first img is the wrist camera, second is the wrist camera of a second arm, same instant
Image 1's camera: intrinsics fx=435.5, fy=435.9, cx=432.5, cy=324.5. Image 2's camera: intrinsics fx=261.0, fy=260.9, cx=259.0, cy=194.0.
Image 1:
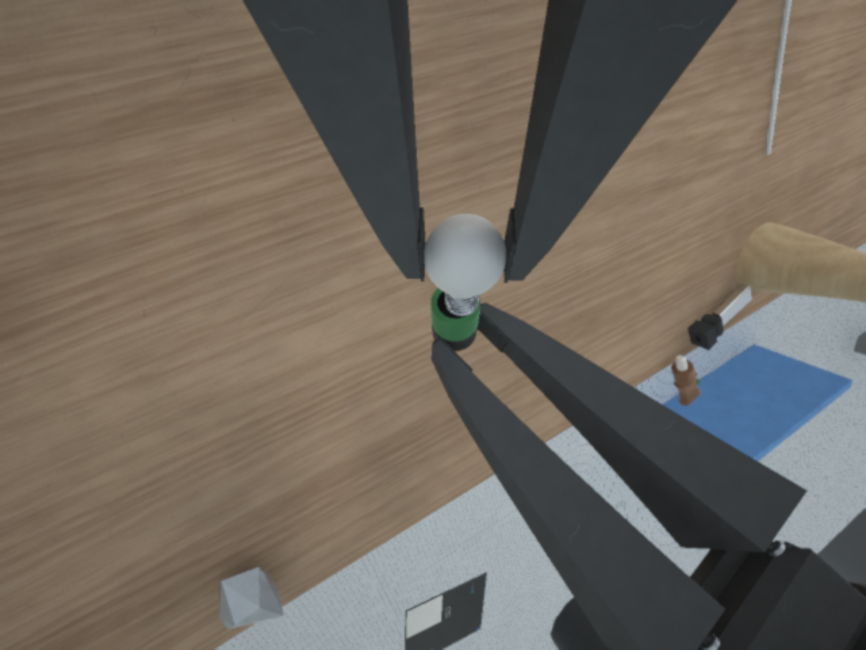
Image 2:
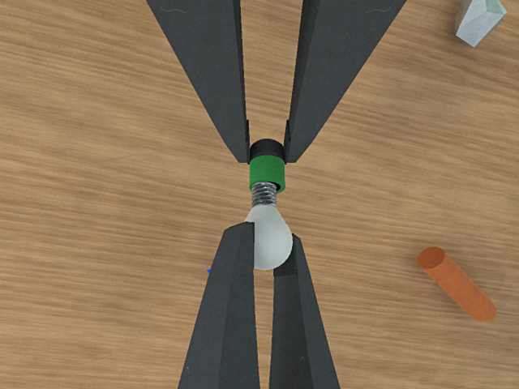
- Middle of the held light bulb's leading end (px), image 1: [461, 302]
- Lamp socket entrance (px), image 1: [455, 302]
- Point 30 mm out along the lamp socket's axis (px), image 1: [458, 249]
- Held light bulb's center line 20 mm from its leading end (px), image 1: [463, 269]
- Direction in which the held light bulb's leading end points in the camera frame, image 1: [0.03, 0.47, 0.88]
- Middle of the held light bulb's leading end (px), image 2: [263, 186]
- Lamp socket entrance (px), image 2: [267, 187]
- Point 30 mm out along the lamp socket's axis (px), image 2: [268, 248]
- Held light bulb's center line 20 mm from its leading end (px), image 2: [264, 226]
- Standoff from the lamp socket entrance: 0.2 mm
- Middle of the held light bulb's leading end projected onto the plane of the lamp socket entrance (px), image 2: [263, 186]
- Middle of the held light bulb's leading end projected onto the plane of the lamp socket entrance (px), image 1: [461, 302]
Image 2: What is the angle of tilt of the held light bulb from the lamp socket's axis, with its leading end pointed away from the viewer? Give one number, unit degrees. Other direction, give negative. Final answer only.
0
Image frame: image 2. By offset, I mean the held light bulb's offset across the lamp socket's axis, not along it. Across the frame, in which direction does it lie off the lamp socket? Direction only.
left
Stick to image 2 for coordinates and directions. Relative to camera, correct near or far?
Far
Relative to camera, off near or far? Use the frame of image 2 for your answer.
Near
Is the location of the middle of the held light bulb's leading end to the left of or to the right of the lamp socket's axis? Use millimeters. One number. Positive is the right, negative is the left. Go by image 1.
+2.2
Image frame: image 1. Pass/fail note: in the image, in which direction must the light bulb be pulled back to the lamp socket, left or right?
Left
